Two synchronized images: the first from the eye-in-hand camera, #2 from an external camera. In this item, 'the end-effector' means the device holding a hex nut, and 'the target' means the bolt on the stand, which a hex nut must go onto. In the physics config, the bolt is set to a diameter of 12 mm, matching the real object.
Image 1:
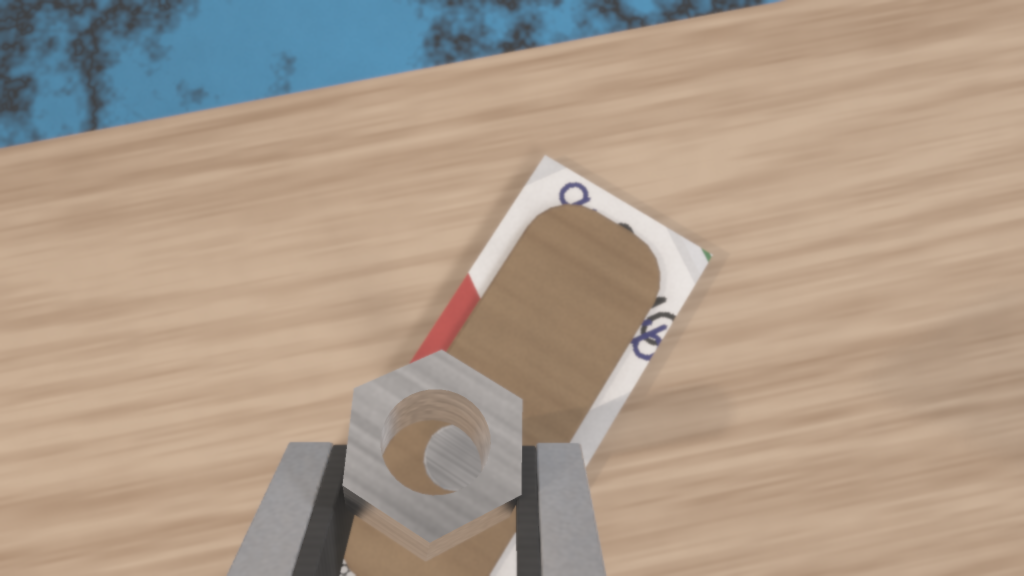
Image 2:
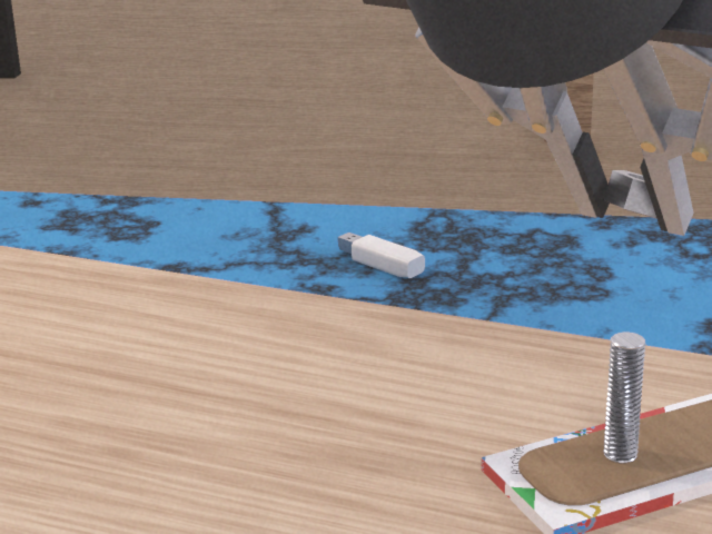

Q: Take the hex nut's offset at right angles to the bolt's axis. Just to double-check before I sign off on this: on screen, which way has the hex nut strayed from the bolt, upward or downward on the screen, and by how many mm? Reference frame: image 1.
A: Downward, 1 mm
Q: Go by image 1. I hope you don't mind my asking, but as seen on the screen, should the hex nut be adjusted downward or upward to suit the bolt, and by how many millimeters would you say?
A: Upward, 1 mm
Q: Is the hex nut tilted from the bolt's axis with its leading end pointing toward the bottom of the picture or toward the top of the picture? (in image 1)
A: down
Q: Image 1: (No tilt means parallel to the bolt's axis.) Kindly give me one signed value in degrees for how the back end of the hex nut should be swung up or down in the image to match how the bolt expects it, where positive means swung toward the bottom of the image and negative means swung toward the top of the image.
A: +18.2°
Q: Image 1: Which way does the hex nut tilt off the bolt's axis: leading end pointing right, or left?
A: left
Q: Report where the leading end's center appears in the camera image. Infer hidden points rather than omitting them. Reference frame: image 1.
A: (431, 467)
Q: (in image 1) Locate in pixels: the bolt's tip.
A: (456, 457)
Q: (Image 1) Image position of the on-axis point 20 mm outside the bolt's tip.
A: (448, 459)
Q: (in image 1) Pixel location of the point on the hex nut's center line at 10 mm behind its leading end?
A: (435, 441)
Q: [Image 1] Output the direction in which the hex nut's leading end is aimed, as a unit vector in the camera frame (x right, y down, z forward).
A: [-0.13, 0.48, 0.87]
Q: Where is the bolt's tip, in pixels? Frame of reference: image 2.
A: (628, 339)
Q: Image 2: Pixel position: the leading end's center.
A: (636, 209)
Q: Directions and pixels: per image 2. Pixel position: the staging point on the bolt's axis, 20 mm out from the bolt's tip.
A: (631, 286)
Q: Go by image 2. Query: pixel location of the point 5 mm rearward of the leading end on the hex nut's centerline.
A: (641, 194)
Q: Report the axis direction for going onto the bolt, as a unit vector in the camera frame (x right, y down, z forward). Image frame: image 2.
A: [0.03, 0.91, 0.41]
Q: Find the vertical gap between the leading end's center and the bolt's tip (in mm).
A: 48 mm
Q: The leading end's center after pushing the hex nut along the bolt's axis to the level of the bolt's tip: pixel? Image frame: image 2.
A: (627, 340)
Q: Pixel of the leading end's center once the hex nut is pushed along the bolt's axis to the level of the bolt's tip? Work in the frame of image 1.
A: (456, 461)
